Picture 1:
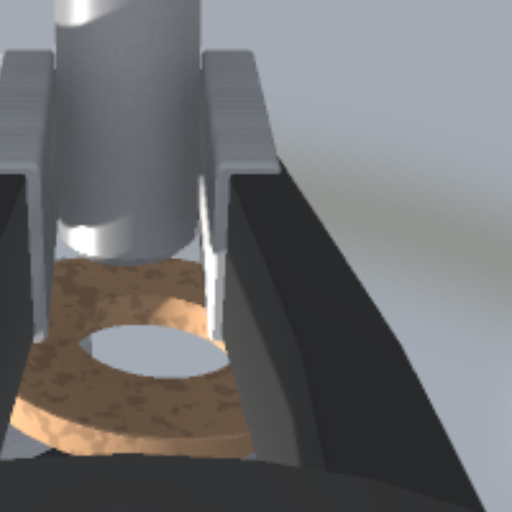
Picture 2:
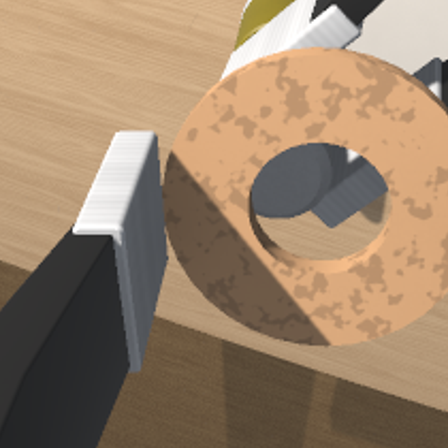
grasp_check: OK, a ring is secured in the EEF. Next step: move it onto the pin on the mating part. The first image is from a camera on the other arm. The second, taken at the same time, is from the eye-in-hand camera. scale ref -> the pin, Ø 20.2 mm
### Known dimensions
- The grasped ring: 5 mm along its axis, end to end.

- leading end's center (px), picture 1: [157, 334]
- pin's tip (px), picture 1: [127, 242]
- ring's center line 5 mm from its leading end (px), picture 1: [153, 363]
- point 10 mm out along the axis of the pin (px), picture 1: [127, 302]
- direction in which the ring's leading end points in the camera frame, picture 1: [0.09, -0.94, -0.32]
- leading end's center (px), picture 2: [321, 197]
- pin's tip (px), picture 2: [277, 177]
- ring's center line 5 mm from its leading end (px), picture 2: [319, 209]
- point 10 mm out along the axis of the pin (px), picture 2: [275, 202]
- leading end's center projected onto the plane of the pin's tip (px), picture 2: [321, 168]
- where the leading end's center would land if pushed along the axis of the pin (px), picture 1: [157, 263]

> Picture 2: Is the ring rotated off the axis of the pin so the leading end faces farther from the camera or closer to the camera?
farther

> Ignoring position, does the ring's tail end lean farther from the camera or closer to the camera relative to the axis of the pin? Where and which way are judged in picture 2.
closer

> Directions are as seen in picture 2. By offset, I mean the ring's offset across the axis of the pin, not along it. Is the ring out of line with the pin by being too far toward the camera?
Yes

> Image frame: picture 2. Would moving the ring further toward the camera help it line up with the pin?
No

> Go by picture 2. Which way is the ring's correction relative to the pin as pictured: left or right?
Left

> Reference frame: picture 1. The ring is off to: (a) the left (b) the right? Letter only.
b

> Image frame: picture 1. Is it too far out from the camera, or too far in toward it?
Too far in toward the camera, 7 mm.
